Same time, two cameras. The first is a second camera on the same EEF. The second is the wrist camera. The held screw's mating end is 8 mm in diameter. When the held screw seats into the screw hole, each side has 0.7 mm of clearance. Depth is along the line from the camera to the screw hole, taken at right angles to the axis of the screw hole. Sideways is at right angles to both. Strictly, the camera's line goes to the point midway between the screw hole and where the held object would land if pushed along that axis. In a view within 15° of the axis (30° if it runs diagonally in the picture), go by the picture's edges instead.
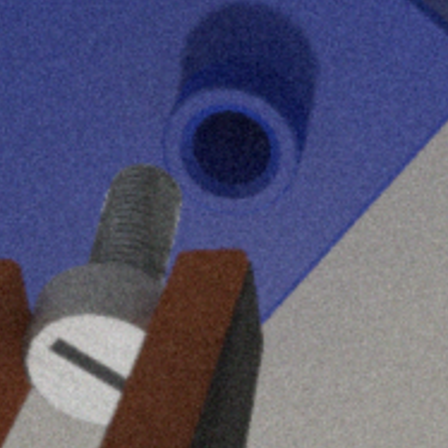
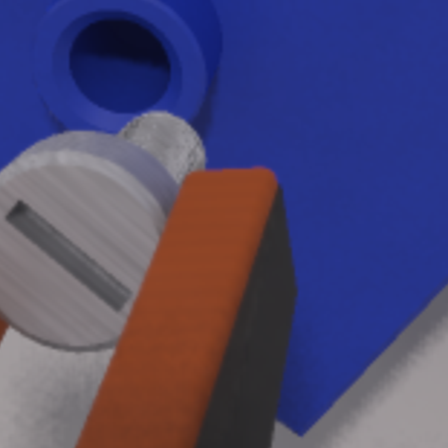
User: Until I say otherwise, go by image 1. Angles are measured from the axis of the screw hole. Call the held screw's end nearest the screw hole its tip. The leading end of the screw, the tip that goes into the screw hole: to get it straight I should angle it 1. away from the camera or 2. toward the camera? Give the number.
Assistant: 1

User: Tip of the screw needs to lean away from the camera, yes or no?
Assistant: Yes

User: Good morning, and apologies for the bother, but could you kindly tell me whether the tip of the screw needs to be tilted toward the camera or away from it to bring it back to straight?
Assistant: Away

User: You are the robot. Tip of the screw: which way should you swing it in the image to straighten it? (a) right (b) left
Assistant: a

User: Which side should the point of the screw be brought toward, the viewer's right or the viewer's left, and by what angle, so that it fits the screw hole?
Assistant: The viewer's right, 6°

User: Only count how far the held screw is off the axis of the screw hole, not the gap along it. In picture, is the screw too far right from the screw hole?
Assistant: No

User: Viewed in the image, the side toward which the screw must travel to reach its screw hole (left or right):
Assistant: Right

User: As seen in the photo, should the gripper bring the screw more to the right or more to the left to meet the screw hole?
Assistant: It should bring it more to the right.
